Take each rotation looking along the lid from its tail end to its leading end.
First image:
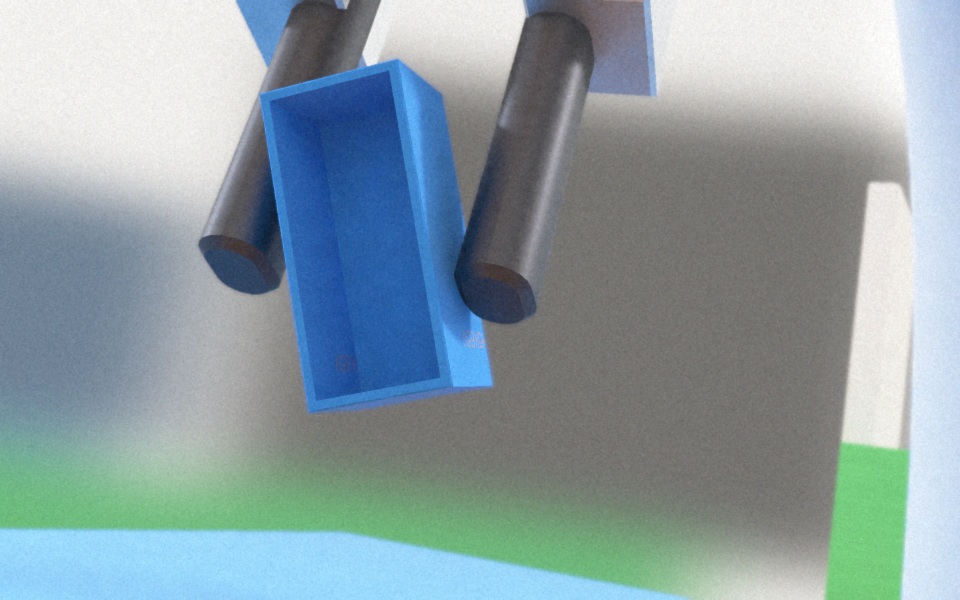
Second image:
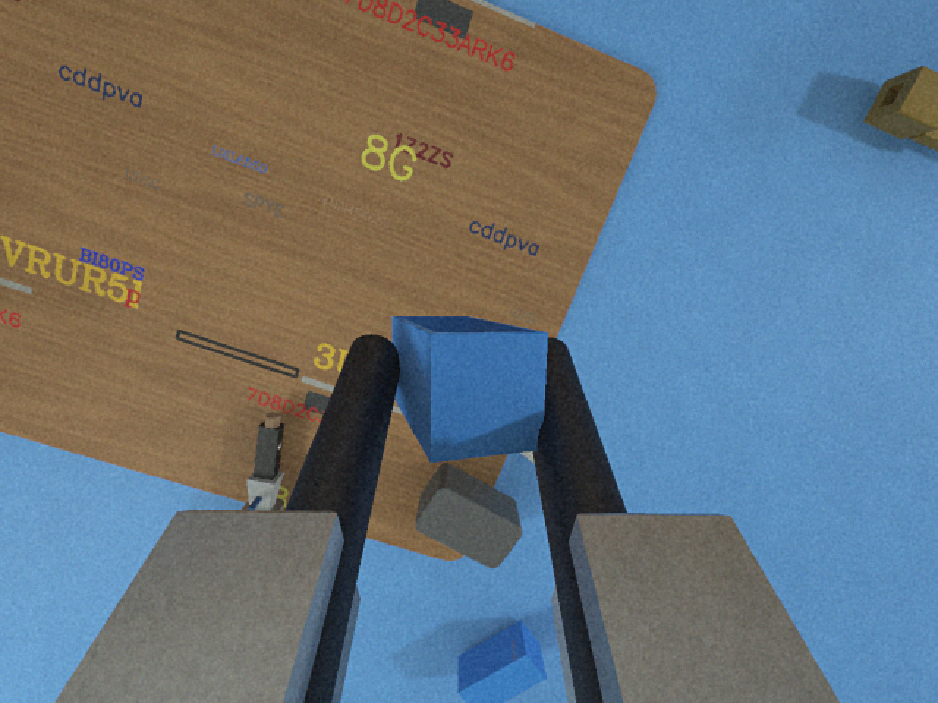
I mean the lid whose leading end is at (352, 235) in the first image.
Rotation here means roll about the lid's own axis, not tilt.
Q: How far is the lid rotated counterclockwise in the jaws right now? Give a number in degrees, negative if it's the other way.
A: -17

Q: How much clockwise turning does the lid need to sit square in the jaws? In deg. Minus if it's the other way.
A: -17
